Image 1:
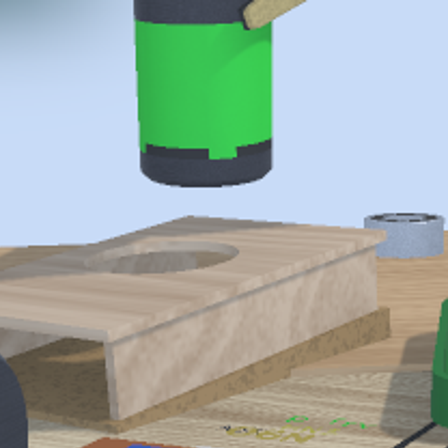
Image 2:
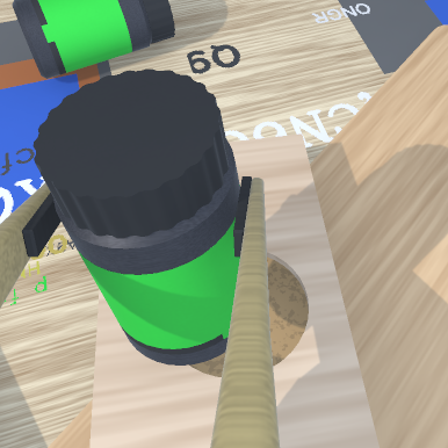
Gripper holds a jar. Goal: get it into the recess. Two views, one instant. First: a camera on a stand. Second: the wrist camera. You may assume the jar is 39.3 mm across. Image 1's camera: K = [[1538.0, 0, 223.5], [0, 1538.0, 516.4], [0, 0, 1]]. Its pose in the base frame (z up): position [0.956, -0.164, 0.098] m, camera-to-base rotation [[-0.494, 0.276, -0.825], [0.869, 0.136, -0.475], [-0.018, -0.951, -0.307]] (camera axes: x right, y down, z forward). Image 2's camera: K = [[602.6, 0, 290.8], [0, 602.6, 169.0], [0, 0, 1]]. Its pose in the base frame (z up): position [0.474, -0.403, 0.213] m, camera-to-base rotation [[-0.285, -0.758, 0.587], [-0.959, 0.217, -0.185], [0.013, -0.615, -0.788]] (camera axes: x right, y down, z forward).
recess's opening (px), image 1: [161, 256]
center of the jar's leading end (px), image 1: [206, 174]
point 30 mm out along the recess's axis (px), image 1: [153, 156]
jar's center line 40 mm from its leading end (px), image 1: [203, 34]
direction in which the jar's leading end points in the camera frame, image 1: [0.02, 0.91, 0.41]
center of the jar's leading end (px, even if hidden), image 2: [192, 302]
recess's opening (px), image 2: [236, 307]
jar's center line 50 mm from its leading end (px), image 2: [150, 187]
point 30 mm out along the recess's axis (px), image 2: [229, 255]
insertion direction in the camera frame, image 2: [0.00, 0.67, 0.74]
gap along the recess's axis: 23.5 mm
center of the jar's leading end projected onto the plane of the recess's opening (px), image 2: [201, 340]
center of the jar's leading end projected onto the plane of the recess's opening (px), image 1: [212, 253]

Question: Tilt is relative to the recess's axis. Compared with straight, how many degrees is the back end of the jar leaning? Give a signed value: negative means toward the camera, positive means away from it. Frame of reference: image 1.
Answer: -3.3°

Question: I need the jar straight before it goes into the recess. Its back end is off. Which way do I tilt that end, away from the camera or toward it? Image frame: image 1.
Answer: Away from the camera.

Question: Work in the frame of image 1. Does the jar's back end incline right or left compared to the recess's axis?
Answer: right

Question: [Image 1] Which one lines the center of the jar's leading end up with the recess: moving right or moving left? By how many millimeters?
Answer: left, 15.4 mm

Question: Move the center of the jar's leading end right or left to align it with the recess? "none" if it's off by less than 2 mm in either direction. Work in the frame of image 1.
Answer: left

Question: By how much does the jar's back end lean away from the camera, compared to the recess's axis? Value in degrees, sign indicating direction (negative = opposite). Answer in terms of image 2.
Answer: +1.4
